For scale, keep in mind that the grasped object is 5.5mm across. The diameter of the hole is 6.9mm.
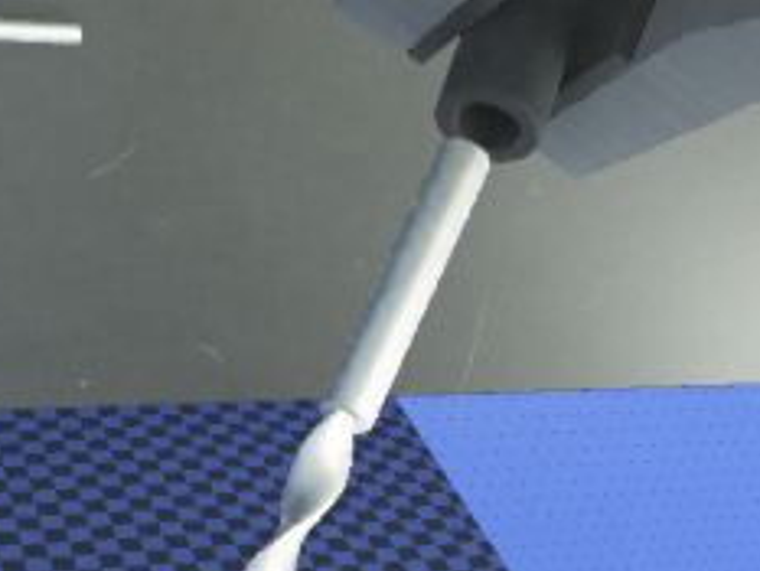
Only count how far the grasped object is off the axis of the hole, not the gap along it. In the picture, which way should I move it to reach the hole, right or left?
right
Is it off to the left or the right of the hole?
left
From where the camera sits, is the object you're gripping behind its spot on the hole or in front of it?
In front
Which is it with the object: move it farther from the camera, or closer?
Move it farther from the camera, 3.9 mm.
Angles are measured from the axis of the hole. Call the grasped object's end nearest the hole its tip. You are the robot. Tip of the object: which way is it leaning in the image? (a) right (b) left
a
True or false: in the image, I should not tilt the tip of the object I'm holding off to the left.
False
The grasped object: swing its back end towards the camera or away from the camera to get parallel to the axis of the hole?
Towards
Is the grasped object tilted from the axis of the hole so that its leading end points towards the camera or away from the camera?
Towards
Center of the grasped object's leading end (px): (466, 151)
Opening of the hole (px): (486, 128)
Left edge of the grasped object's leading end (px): (446, 142)
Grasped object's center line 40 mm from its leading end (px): (305, 501)
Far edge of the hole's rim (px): (480, 147)
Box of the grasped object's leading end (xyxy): [446, 137, 486, 165]
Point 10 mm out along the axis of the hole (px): (460, 208)
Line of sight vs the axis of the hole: 53°
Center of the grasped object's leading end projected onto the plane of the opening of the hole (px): (483, 101)
